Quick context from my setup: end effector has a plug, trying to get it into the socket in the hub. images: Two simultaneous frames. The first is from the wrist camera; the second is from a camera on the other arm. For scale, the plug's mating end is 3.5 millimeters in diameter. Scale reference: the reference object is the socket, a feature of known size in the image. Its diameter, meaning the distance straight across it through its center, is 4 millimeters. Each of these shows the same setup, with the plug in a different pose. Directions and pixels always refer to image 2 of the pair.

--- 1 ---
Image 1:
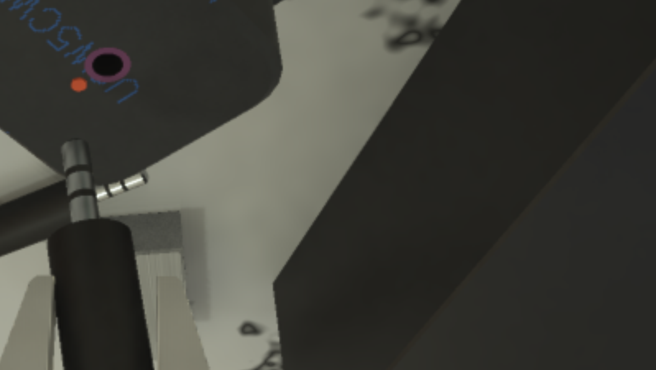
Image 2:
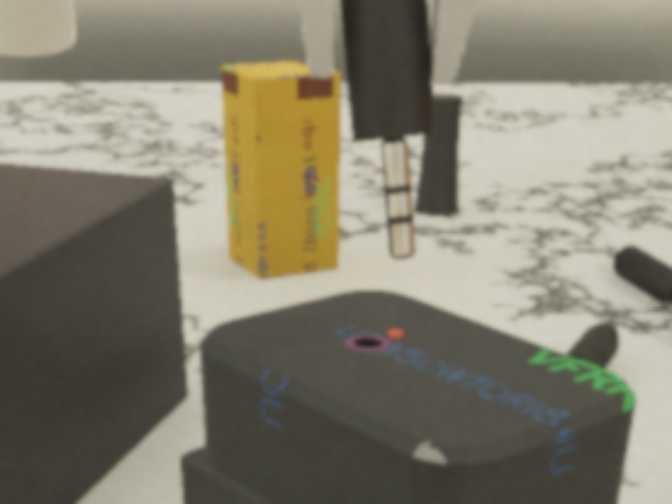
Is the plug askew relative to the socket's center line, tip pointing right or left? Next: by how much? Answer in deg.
right, 7 deg
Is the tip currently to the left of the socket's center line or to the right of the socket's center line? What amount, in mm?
right, 4 mm
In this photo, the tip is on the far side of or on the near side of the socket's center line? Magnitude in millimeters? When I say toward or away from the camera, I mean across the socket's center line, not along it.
far side, 4 mm
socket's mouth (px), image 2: (368, 343)

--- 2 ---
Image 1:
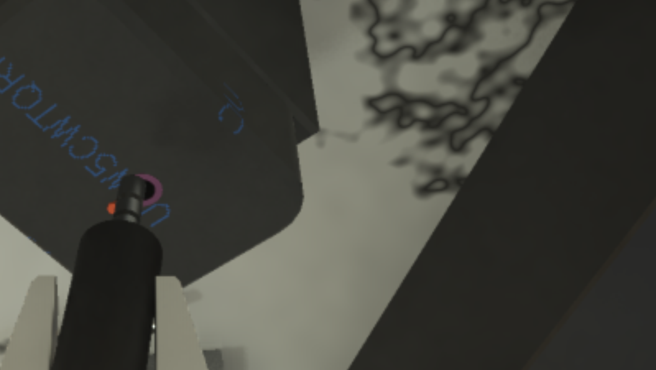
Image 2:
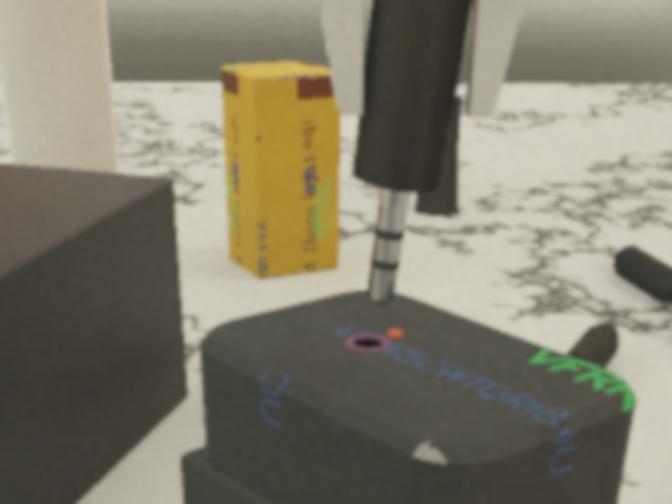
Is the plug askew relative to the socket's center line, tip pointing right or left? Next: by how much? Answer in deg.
left, 6 deg
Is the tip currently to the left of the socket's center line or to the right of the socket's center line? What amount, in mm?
right, 1 mm
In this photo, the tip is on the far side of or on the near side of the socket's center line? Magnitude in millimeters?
near side, 8 mm
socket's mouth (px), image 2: (368, 343)

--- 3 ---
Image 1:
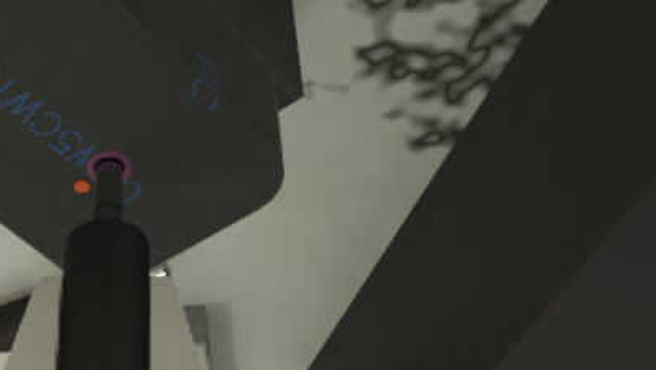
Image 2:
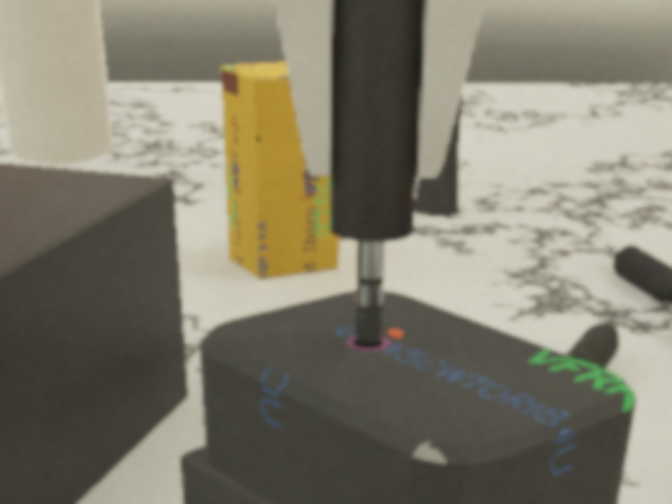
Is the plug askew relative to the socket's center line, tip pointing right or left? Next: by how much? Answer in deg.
0 deg
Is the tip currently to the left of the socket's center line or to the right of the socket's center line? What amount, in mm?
0 mm
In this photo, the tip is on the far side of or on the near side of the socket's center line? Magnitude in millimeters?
0 mm
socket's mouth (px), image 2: (368, 343)

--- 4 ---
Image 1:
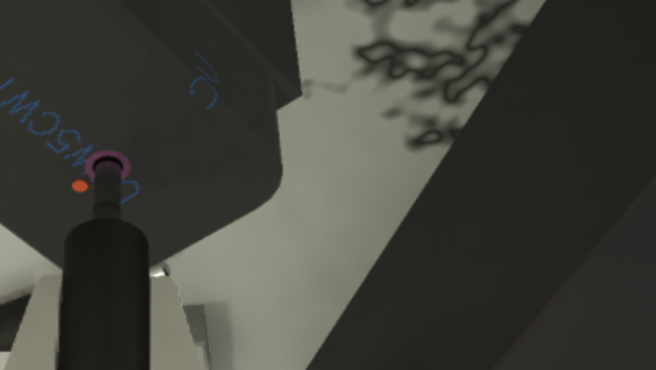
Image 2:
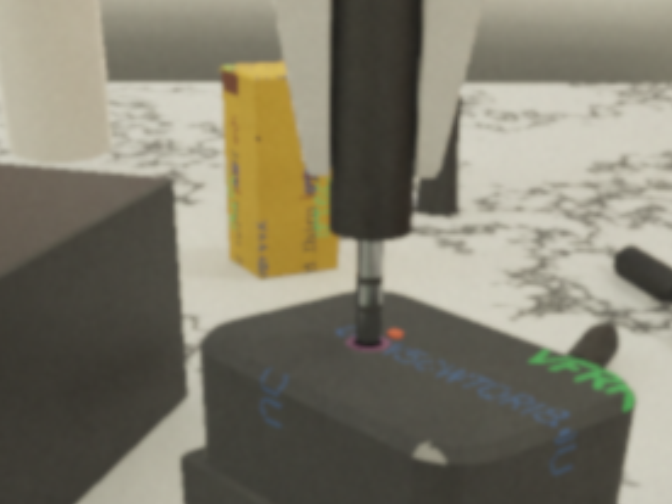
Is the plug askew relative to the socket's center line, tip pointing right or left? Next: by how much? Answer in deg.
0 deg
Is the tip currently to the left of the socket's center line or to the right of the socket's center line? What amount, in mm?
0 mm
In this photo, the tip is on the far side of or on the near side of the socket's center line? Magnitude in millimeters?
0 mm
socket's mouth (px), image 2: (368, 343)
